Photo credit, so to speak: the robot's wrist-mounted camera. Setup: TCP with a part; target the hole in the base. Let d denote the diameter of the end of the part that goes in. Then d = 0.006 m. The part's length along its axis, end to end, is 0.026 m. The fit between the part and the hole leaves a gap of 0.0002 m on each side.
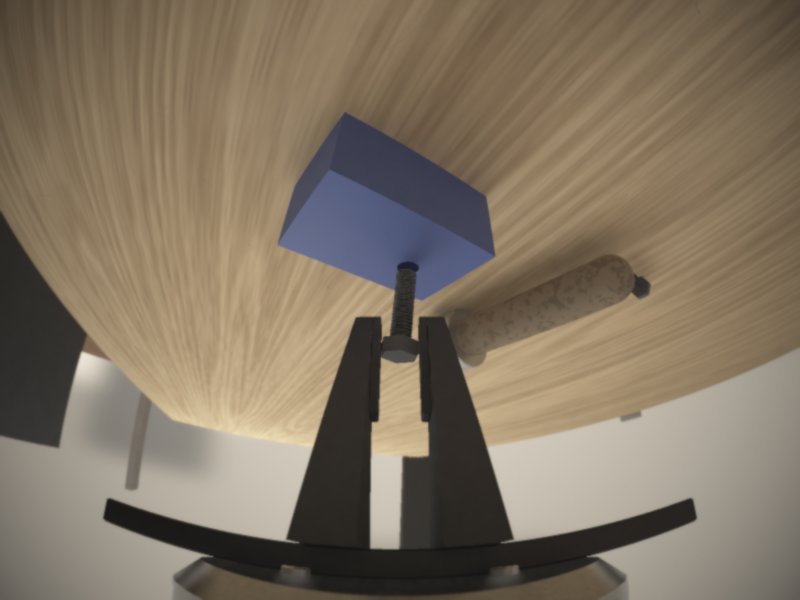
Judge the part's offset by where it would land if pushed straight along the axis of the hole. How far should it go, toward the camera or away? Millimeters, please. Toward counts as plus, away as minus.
+0.9 mm
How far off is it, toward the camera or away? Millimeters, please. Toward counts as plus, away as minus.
-0.9 mm
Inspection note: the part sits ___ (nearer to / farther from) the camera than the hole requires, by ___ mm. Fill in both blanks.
Farther from, 0.9 mm
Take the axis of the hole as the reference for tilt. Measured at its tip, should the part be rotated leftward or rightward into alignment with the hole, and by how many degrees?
Leftward, 3.0°
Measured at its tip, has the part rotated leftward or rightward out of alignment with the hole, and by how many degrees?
Rightward, 3.0°
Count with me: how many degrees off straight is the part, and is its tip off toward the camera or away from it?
2.5 degrees, away from the camera.
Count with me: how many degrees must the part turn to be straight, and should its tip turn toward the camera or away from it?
2.5 degrees, toward the camera.
